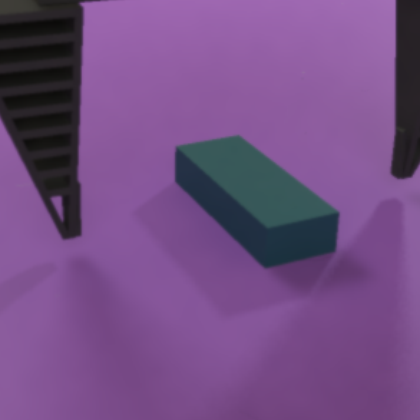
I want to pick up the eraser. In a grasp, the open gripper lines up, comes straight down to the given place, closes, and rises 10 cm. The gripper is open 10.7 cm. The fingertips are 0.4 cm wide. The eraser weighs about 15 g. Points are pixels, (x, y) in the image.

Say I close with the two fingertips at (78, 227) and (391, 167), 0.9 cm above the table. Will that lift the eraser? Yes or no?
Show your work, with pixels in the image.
Way in: clear.
The fingers overlap it by 0.4 cm from their tips.
Width at the pads: 2.3 cm
Once gripped, the pads press on it head-on.
Weight: about 15 g
Center of mass: (250, 195), 0.3 cm horizontally from the middle of where it's gripped
The pads can hold that.
Answer: Yes
